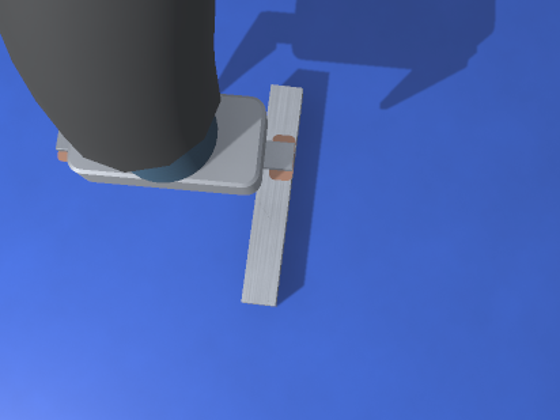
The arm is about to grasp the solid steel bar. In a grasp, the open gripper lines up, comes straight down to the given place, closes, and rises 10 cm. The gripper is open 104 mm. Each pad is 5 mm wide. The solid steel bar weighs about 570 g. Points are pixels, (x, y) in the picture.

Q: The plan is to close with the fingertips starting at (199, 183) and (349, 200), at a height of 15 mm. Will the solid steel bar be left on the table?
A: No
